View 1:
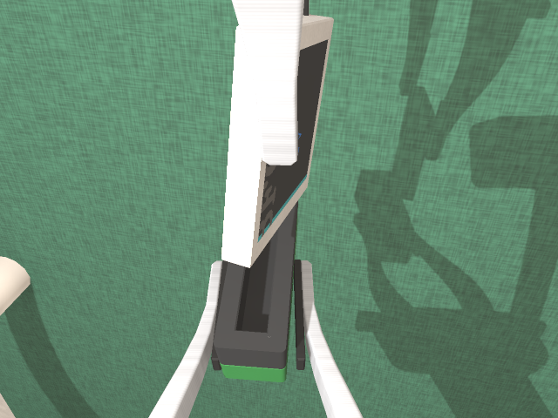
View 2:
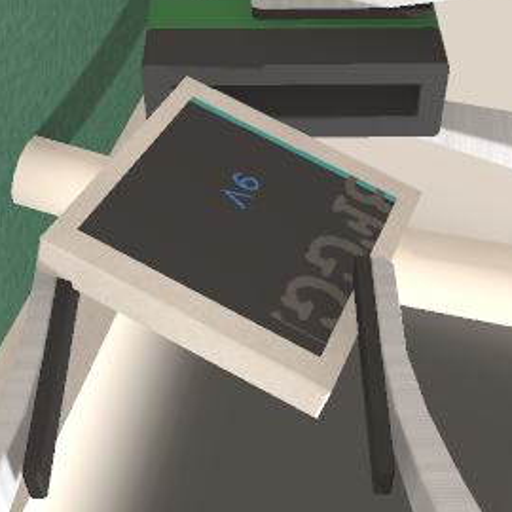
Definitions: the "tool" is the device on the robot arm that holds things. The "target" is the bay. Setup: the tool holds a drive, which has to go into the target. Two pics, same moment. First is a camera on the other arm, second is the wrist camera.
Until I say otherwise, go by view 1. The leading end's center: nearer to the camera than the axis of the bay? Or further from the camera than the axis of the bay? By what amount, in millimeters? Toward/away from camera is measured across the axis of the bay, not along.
0.5 mm nearer
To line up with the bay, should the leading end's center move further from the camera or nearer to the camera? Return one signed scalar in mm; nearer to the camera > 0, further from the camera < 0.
-0.5
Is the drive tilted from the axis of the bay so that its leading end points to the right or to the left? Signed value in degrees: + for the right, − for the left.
-9
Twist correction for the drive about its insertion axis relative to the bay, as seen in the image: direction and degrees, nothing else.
counterclockwise 15°
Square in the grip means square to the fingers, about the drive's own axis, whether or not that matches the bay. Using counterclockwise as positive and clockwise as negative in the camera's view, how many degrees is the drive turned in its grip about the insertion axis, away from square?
-16°
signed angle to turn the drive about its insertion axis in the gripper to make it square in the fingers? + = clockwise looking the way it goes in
-16°
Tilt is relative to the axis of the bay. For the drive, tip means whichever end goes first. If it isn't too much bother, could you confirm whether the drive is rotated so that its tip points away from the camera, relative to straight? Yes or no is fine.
No
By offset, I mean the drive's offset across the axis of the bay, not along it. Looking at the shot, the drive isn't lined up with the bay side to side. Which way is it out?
Right
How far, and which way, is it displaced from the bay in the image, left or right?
3.4 mm right
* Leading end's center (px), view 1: [271, 218]
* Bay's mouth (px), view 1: [261, 252]
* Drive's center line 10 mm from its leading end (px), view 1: [275, 185]
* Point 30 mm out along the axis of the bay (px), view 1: [255, 184]
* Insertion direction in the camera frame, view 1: [0.02, 0.63, 0.78]
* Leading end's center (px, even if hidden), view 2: [298, 145]
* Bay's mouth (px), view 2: [294, 102]
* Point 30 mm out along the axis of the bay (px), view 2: [300, 210]
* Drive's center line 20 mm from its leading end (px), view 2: [255, 209]
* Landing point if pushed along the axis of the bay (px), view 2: [294, 88]
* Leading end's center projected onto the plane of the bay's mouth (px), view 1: [272, 252]
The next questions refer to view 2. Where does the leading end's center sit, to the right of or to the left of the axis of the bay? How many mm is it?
0.2 mm right
